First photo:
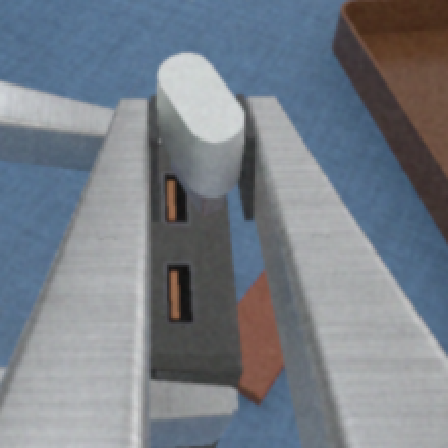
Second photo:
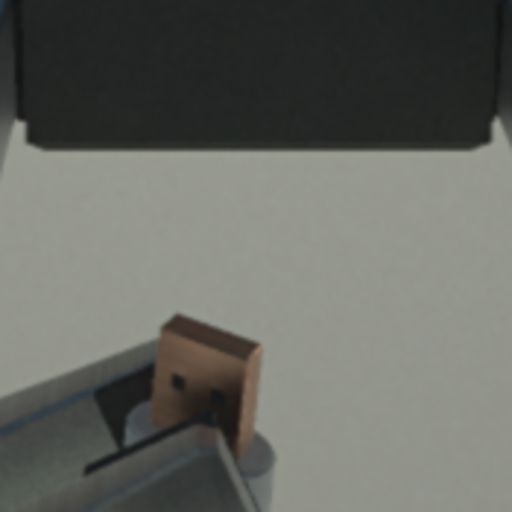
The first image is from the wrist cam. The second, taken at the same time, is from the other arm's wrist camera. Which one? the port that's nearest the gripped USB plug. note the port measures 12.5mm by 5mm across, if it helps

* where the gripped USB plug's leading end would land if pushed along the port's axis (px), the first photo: (180, 263)
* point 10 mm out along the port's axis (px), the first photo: (185, 266)
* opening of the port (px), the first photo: (179, 292)
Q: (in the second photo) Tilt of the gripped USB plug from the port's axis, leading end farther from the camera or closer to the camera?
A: farther
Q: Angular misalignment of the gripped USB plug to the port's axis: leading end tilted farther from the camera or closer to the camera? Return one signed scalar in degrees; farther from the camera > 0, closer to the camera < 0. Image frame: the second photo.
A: 6.2
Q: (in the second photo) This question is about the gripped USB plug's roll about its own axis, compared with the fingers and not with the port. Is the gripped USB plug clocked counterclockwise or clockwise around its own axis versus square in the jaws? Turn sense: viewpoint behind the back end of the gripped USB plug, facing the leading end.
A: counterclockwise
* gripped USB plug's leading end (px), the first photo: (196, 186)
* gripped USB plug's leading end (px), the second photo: (211, 334)
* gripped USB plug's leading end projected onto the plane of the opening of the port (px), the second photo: (211, 120)
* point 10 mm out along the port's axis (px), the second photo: (158, 201)
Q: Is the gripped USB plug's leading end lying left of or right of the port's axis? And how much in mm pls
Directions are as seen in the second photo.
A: 6 mm right
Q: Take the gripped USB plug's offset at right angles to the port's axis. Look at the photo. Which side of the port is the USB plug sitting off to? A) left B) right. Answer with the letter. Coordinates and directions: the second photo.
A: B
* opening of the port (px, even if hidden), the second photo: (157, 121)
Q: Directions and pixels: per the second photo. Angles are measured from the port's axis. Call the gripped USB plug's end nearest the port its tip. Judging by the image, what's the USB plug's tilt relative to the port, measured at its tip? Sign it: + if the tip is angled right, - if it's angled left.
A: 6.1°
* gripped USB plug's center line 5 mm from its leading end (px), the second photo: (207, 375)
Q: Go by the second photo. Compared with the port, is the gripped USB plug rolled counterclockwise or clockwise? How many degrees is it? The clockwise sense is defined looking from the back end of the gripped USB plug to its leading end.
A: 27.6° counterclockwise
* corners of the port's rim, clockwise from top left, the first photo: (166, 263), (190, 264), (193, 323), (168, 322)
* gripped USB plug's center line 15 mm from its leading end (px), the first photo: (198, 143)
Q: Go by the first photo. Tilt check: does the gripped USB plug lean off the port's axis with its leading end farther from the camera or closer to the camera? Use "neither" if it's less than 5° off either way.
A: farther
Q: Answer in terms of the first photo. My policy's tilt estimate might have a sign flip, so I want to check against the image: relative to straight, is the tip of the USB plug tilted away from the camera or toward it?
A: The tip is tilted away from the camera.
